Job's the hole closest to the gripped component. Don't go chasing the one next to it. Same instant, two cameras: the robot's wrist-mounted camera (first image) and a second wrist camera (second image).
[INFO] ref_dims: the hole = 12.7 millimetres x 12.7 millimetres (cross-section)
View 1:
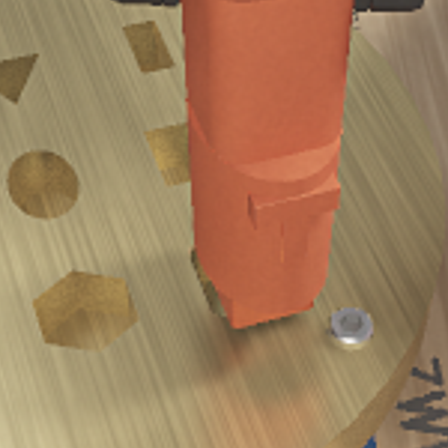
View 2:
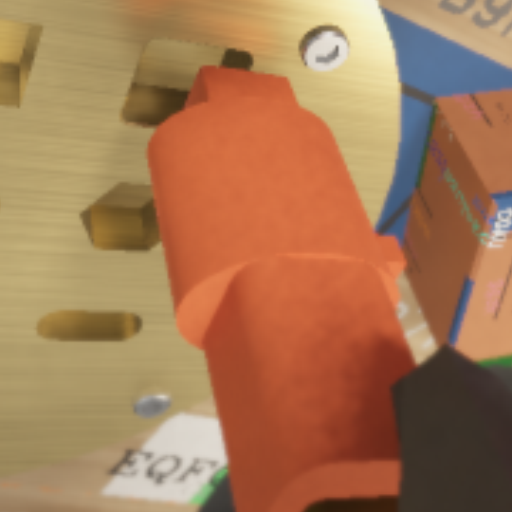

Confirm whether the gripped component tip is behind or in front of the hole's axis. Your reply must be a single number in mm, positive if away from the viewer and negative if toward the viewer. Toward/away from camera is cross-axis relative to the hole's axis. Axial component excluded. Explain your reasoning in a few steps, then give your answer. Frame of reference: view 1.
View 1: tip at (259, 288), hole at (247, 270)
View 2: tip at (229, 105), hole at (186, 88)
Let g be the gap along the axis, d the offset away from view 1's camera, and s the offset to the right in view 1
s ≈ 1.6 mm
In view 1 it looks -2.3 mm out along the axis: 0.67 g + 0.75 d - 0.01 s = -2.3
In view 2 it looks 3.1 mm out along the axis: 0.67 g - 0.55 d - 0.5 s = 3.1
Solving: g = 1.9 mm, d = -4.8 mm
=> -4.8
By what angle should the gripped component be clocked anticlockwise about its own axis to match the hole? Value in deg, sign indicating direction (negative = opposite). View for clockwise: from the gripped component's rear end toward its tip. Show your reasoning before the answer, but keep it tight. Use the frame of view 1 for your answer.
Across its tip, its midline runs from (220, 298) to (297, 278)
Matched to the hole, that would run from (220, 298) to (298, 279)
So it's rolled about 0°
=> 0
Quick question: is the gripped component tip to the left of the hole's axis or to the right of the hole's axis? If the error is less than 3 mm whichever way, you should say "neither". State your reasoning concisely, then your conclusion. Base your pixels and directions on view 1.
Tip at (259, 288), hole at (247, 270)
Gap along the axis ≈ 1.9 mm
Pushed straight in, it lands at (259, 298)
Its miss has a component of 12.2 px to the right
Scale that way ≈ 7.58 px/mm
Offset = 12.2 / 7.58 = 1.6 mm
=> neither
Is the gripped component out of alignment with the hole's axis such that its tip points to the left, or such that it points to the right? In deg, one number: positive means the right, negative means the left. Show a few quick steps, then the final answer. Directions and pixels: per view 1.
Tip at (259, 288)
30 mm back along its center line: (263, 97)
If it were straight, that would be at (262, 97)
The difference has a component of 0.9 px to the right
At about 9.55 px/mm, that's 0.9 / 9.55 = 0.1 mm
Its rear end leans asin(0.1 / 30) = 0° that way
=> 0
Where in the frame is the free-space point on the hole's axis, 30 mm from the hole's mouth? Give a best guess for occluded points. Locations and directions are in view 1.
(247, 81)
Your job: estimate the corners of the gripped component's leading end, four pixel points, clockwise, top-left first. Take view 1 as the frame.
(208, 268), (284, 249), (312, 309), (233, 329)
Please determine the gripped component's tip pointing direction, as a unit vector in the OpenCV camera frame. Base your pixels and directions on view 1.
[-0.04, 0.50, 0.86]
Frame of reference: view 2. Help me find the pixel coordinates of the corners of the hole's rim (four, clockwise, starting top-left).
(149, 37), (254, 54), (219, 134), (118, 122)
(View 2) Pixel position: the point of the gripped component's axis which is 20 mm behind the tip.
(269, 238)
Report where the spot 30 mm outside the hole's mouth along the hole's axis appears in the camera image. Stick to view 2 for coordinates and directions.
(239, 304)
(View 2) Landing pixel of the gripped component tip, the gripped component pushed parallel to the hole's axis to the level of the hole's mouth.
(226, 94)
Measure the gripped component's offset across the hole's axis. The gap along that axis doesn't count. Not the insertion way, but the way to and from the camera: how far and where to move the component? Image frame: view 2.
2.6 mm closer to the camera
